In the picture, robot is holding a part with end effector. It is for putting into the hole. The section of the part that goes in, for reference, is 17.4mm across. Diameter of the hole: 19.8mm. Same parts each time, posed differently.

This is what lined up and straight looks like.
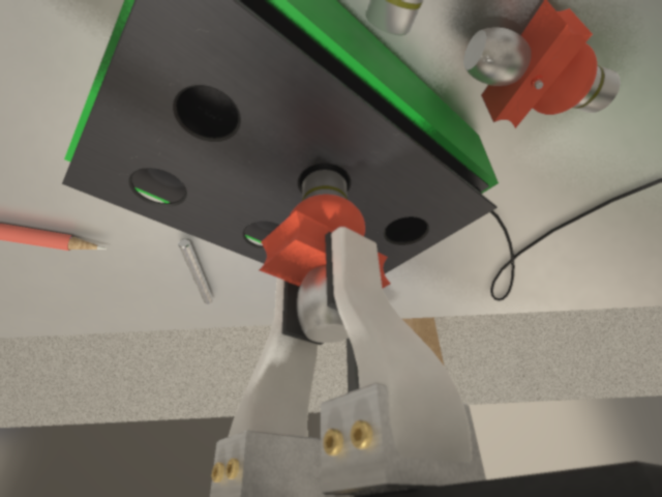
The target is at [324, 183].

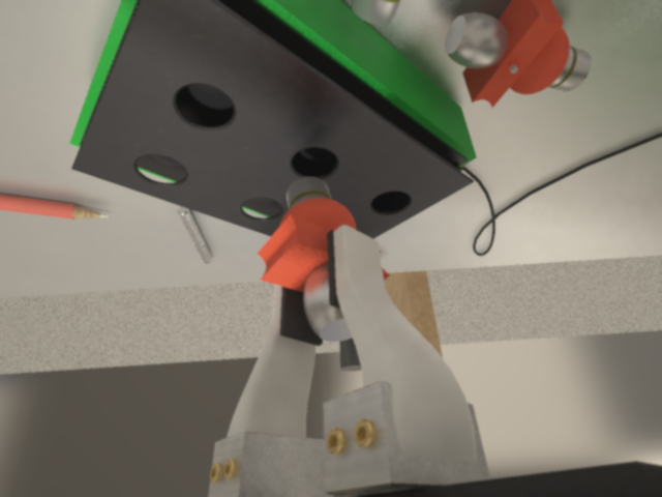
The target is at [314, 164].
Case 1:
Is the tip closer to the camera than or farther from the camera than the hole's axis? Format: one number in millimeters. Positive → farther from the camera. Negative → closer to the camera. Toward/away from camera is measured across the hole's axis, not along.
-3.6
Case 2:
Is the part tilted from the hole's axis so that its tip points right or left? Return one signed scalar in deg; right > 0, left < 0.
-8
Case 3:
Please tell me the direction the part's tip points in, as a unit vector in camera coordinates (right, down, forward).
[-0.21, -0.75, 0.63]

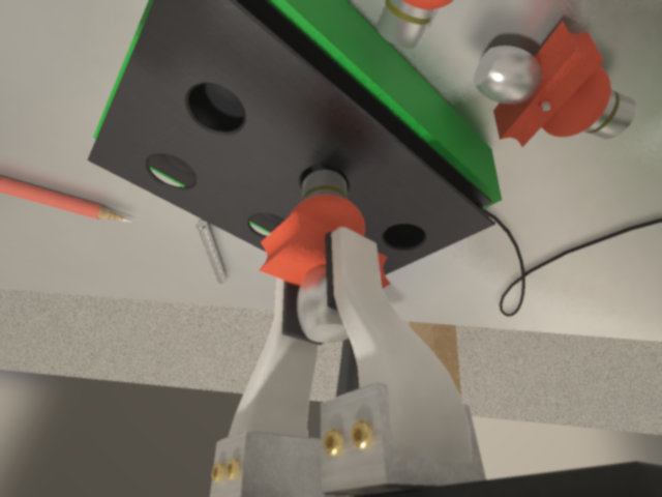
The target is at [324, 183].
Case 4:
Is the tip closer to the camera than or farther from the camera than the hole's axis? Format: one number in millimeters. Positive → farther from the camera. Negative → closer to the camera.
-5.0
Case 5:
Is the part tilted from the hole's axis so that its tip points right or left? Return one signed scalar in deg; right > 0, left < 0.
-8
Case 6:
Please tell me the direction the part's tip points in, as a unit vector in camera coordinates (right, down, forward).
[-0.04, -0.81, 0.59]

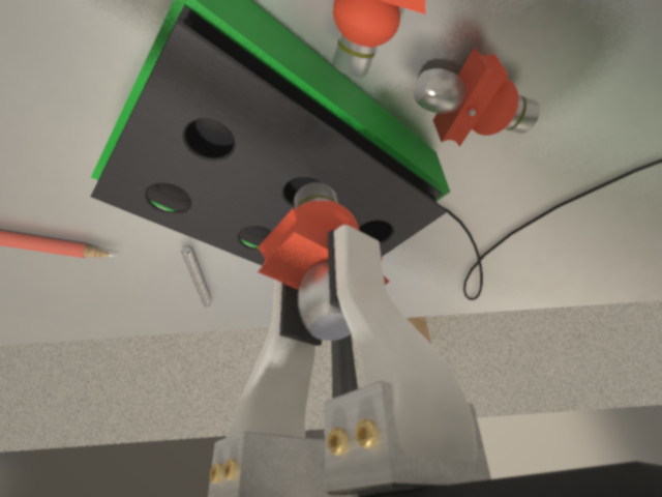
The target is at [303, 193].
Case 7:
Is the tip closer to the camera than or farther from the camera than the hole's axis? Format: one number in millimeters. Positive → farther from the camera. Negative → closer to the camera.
-20.3
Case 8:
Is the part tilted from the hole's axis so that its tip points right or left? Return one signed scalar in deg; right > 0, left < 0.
-3
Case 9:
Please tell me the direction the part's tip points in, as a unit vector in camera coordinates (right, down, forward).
[-0.12, -0.69, 0.71]

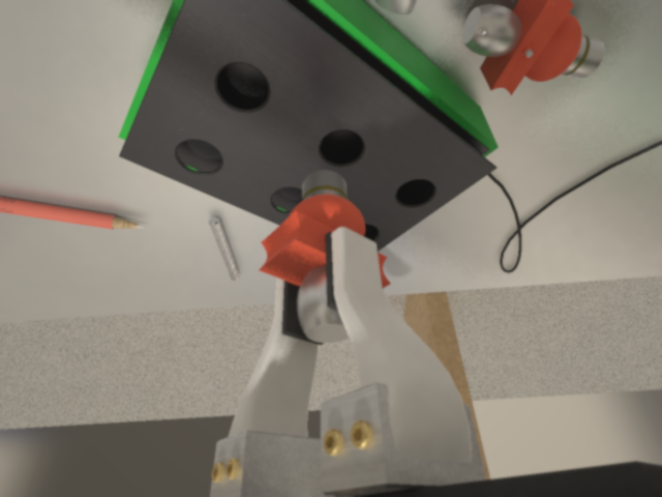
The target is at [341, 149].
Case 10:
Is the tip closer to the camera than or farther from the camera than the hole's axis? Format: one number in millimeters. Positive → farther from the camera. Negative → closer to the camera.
-6.8
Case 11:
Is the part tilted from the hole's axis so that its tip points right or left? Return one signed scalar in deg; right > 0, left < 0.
0
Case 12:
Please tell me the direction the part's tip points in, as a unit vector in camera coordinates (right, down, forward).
[-0.04, -0.81, 0.59]
